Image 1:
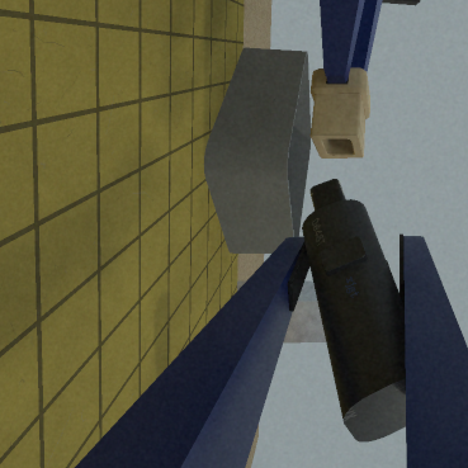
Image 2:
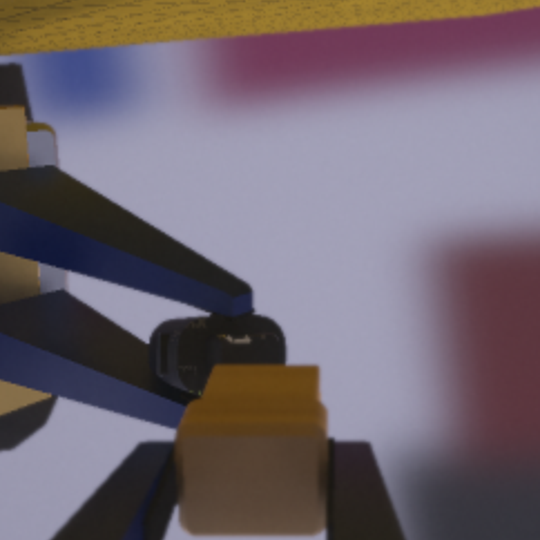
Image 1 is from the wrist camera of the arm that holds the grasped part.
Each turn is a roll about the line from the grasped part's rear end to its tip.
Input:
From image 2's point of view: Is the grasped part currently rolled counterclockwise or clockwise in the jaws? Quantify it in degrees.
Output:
clockwise, 7.6°
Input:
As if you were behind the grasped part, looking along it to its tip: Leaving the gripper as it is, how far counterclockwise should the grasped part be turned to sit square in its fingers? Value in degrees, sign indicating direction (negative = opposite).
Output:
-7.6
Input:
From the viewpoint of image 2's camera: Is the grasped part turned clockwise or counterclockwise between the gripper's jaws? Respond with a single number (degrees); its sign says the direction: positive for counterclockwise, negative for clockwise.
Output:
-7.6
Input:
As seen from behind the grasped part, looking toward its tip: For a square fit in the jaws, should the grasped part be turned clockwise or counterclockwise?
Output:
clockwise
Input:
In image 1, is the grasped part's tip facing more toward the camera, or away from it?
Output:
away
